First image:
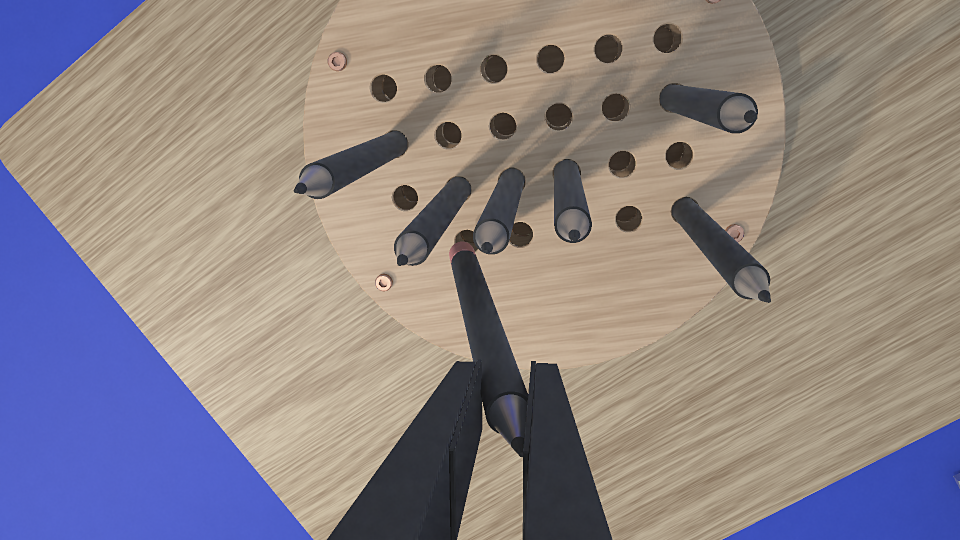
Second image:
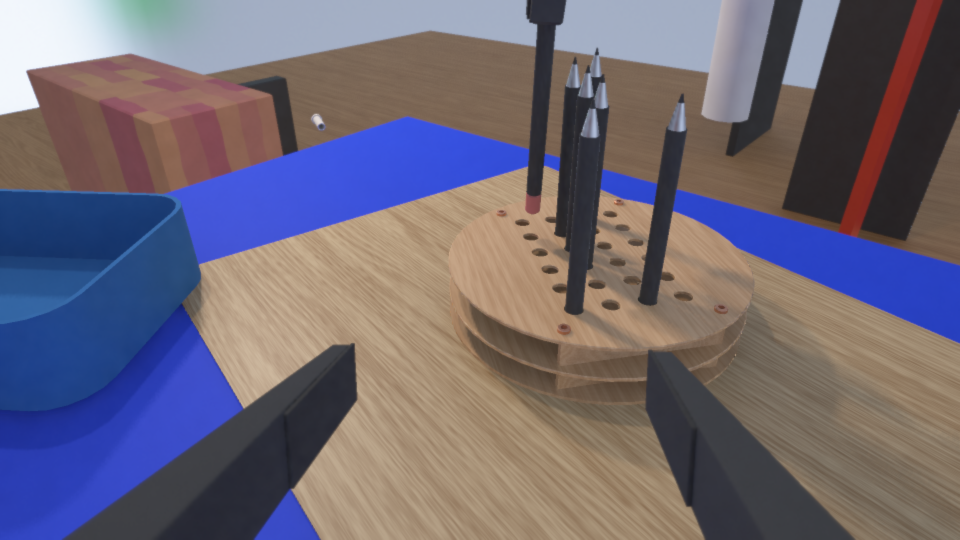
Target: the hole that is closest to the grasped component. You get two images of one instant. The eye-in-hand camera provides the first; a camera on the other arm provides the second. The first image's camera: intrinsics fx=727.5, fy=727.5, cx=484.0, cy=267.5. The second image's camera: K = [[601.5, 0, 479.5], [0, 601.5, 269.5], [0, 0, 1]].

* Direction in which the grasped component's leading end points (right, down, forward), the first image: [-0.10, -0.26, 0.96]
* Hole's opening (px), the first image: (467, 242)
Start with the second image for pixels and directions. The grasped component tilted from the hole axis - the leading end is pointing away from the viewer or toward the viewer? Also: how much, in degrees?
Away, 11°
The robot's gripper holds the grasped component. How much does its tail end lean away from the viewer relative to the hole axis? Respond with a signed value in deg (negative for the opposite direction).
-11
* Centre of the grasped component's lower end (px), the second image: (532, 211)
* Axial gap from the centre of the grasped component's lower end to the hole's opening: 15 mm
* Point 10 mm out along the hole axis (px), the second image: (531, 219)
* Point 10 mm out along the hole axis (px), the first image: (463, 249)
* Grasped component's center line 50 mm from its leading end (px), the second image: (539, 124)
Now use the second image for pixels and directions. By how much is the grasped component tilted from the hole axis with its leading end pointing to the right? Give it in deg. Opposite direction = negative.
-1
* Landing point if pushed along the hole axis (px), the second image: (531, 236)
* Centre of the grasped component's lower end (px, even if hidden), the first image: (461, 253)
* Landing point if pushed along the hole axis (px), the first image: (467, 242)
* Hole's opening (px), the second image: (531, 236)
